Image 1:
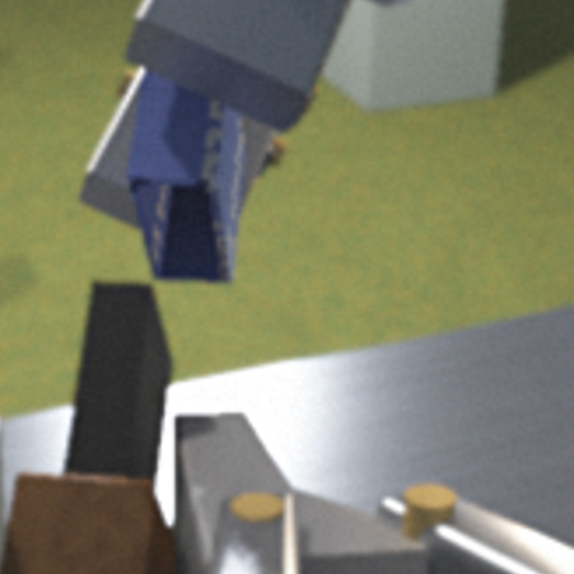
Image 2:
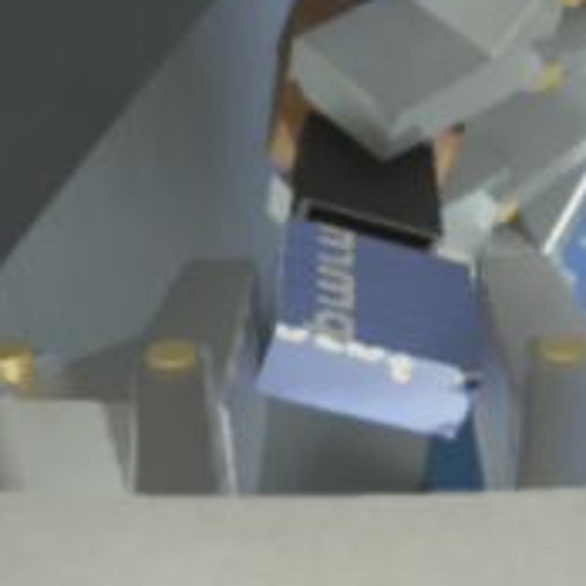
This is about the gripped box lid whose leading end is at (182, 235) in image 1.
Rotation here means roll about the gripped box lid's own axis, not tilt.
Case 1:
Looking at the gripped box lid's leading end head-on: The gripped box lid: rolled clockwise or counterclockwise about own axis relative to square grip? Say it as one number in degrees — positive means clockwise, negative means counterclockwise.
-20
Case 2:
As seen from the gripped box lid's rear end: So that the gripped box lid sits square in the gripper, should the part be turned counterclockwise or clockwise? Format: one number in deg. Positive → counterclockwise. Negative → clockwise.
20
